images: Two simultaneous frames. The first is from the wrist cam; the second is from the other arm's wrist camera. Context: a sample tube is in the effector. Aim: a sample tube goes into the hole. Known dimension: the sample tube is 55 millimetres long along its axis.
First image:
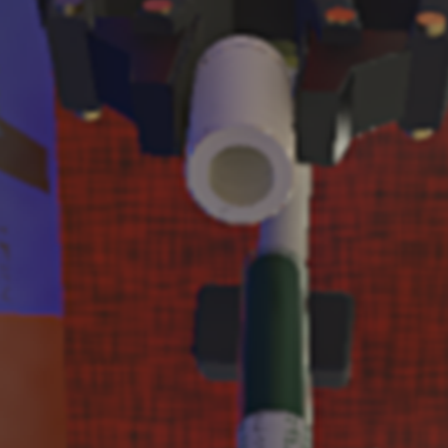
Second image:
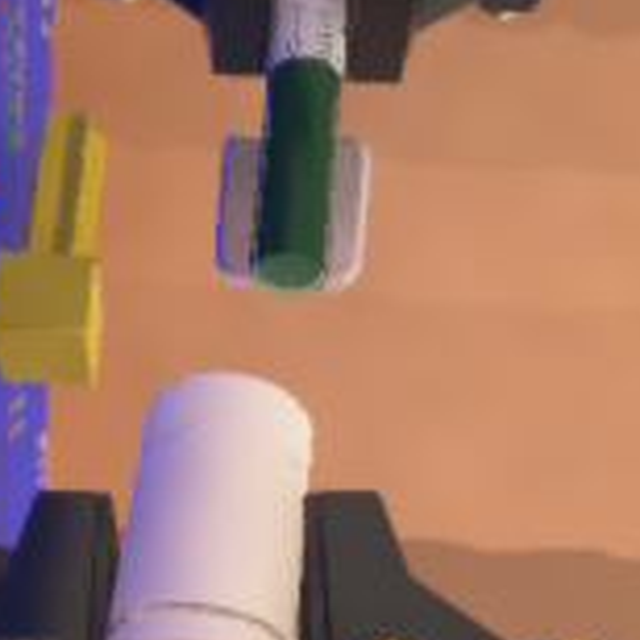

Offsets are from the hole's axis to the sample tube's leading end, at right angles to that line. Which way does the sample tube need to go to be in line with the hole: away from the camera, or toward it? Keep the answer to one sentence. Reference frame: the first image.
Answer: It needs to go toward the camera.
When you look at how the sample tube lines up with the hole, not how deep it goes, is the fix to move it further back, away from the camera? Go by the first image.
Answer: No
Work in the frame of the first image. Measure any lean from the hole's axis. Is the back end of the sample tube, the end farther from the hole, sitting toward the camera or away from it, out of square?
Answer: Away from it
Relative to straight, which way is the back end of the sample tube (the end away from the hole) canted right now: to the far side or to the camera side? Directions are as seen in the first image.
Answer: Far side
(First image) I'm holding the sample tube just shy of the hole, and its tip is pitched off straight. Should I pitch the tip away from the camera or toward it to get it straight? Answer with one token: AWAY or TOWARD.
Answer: AWAY
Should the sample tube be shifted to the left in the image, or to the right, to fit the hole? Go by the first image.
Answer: It should be shifted to the left.
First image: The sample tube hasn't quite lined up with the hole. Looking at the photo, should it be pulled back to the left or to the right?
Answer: It should be pulled back to the left.
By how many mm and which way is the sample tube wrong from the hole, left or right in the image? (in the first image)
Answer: 4.7 mm right
